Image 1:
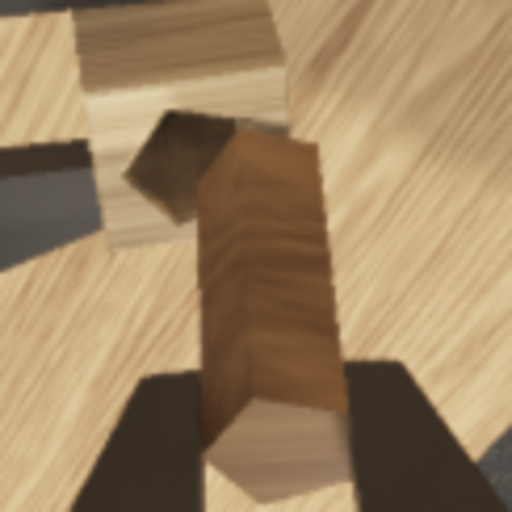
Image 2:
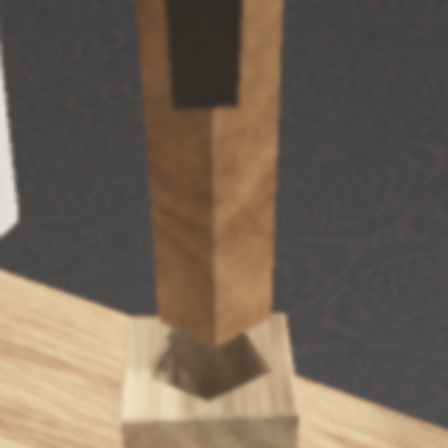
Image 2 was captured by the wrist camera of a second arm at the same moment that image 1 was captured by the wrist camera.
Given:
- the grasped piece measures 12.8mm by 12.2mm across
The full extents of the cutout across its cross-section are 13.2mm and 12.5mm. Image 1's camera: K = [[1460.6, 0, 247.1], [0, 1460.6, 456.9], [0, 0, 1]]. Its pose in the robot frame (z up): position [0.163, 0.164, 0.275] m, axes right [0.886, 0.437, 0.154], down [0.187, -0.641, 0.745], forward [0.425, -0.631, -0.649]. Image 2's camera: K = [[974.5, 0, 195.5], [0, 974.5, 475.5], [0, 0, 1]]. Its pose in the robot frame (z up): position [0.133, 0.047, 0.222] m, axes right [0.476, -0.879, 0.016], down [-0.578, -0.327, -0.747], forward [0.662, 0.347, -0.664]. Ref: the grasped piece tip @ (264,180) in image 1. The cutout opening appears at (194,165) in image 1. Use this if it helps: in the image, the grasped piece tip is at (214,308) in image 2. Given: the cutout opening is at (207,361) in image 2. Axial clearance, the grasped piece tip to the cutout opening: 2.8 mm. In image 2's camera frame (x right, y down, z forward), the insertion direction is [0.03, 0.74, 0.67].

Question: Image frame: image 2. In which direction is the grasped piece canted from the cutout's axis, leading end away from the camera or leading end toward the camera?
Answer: away

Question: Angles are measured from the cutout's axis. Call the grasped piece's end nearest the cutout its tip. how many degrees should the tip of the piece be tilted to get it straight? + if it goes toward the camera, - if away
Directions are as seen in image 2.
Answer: +7°

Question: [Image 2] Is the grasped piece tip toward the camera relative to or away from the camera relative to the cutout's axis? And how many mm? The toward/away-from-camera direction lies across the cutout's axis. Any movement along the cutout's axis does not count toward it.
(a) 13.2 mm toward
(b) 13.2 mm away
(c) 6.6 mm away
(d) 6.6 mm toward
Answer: c

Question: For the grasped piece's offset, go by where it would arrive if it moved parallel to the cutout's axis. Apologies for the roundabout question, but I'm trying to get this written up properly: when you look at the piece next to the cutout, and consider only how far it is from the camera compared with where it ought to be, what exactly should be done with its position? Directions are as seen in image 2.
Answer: Move it closer to the camera
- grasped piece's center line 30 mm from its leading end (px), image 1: (278,391)
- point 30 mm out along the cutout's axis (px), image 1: (237,366)
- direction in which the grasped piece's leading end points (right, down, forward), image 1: [-0.03, -0.73, 0.69]
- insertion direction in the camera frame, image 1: [-0.15, -0.71, 0.69]
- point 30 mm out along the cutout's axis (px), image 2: (199,96)
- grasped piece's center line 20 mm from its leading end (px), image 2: (211,152)
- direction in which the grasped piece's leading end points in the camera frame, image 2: [0.03, 0.66, 0.75]
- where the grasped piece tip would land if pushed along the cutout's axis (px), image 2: (214,329)
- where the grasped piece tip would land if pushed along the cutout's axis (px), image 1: (260,164)

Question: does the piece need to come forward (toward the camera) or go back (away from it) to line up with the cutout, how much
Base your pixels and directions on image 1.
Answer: forward, 1.9 mm

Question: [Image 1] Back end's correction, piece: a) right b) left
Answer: a

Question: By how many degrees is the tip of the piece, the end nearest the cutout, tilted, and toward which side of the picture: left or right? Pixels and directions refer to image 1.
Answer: 7° to the right
